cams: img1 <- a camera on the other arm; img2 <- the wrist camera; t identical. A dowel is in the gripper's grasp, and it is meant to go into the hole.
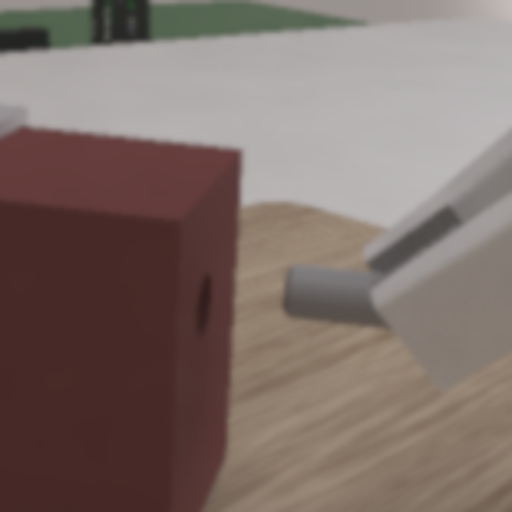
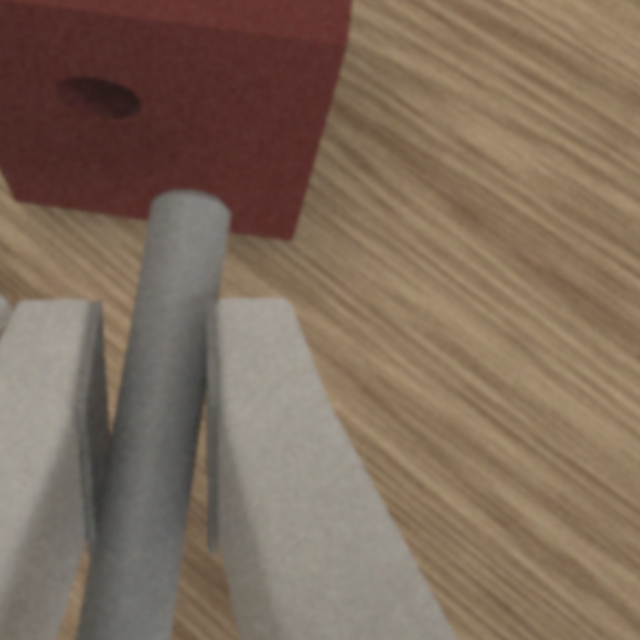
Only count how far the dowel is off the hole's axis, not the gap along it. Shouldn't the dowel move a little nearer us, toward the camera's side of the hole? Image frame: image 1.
Yes
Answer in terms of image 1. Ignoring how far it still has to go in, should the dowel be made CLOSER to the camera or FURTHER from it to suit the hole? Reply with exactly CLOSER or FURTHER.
CLOSER
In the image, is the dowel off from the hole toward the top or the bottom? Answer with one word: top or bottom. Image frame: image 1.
top
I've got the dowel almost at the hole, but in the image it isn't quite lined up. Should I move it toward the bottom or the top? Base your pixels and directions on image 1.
bottom
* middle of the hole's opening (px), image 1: (204, 306)
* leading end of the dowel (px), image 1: (286, 290)
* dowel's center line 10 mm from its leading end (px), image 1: (343, 296)
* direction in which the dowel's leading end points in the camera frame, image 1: [-0.99, -0.12, 0.11]
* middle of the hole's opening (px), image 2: (98, 98)
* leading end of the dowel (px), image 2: (192, 201)
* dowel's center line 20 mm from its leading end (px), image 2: (166, 367)
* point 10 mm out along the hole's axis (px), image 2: (82, 172)
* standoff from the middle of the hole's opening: 11.6 mm
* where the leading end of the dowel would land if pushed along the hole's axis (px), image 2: (206, 115)
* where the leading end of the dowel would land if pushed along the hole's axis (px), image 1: (221, 282)
